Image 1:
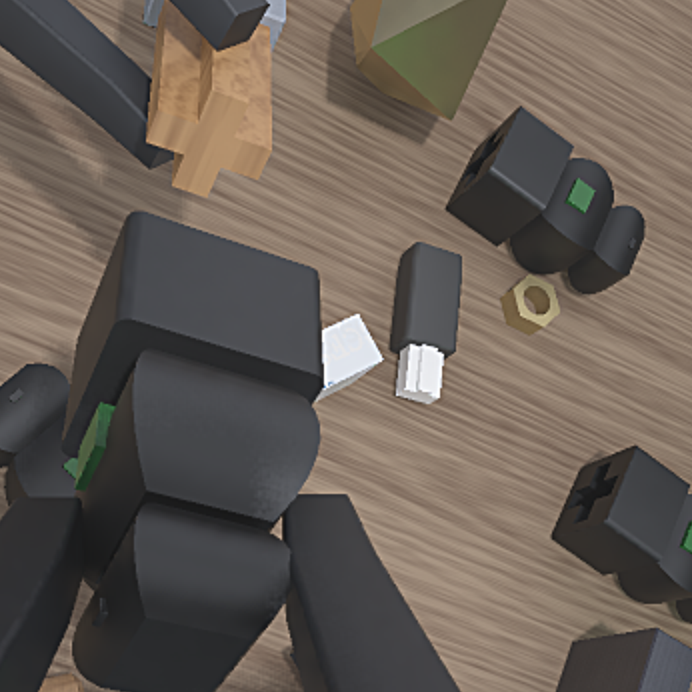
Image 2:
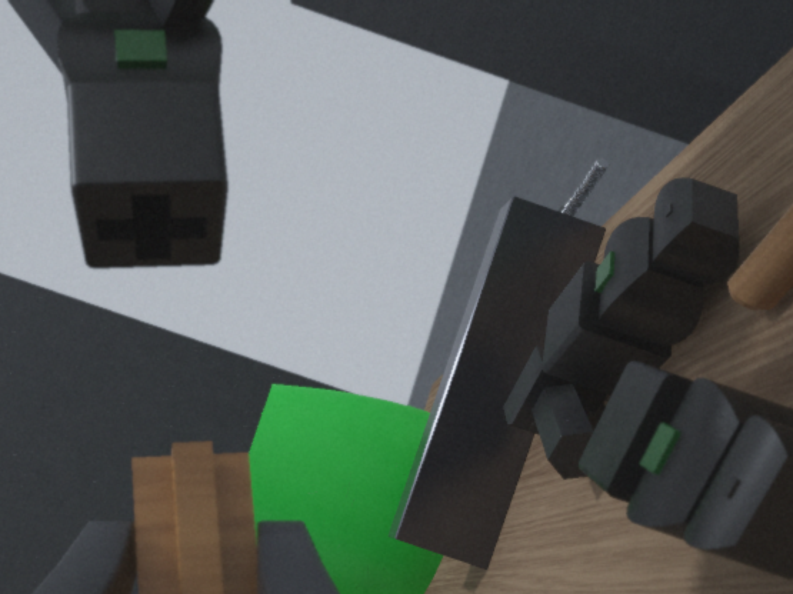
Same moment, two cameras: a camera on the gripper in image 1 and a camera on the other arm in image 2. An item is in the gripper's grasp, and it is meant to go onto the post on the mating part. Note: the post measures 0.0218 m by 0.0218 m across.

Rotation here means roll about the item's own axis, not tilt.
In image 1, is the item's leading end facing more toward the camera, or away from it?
away
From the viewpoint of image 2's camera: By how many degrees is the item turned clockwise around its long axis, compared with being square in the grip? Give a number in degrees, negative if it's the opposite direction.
-23
